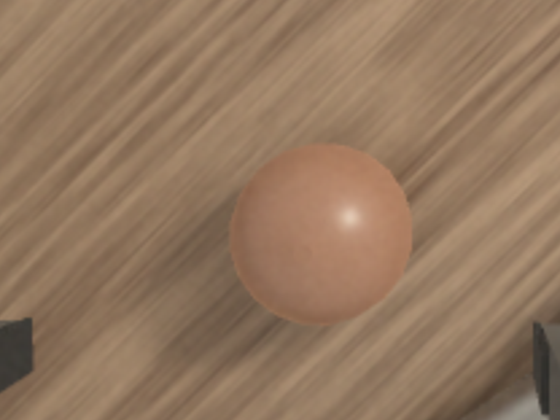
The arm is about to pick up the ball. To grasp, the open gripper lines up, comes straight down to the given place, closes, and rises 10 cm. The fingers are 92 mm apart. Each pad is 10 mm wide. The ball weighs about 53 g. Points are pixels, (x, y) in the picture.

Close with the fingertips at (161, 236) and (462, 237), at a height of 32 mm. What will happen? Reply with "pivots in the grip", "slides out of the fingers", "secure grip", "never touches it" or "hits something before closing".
secure grip
